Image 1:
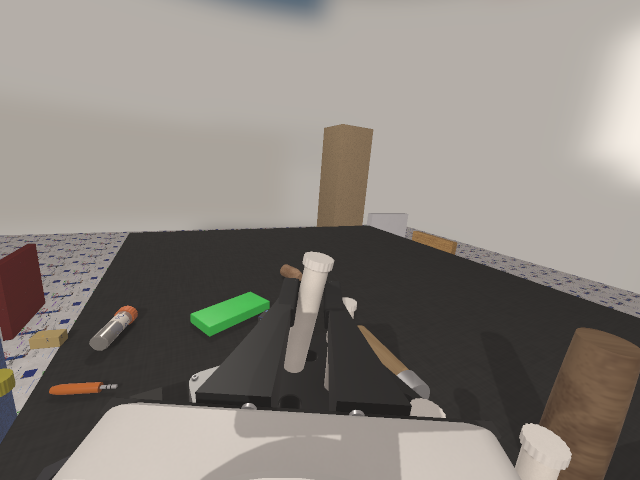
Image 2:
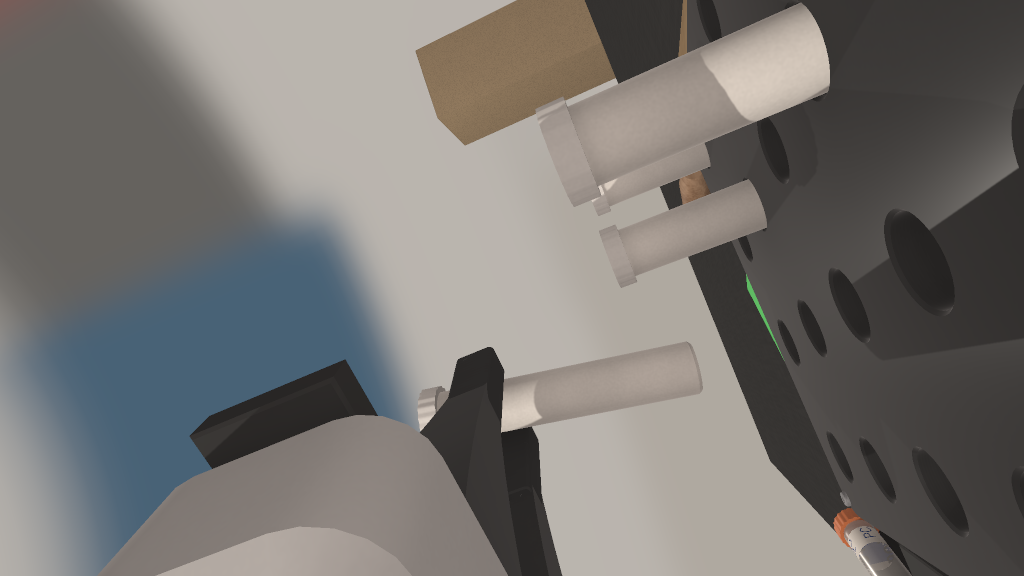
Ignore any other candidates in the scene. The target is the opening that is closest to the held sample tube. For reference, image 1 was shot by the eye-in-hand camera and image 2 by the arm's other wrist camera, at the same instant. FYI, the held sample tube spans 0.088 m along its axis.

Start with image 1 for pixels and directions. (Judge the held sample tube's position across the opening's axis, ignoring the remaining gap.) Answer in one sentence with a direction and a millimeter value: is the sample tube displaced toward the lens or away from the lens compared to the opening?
It is displaced 1.1 mm toward the lens.
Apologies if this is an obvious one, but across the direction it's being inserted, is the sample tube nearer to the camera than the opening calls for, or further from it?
nearer
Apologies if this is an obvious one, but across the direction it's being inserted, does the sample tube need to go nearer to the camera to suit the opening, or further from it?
further
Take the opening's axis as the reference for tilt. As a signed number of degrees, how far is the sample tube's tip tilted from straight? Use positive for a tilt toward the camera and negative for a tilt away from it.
-2°
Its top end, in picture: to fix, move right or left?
left
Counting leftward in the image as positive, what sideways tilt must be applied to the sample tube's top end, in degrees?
9°
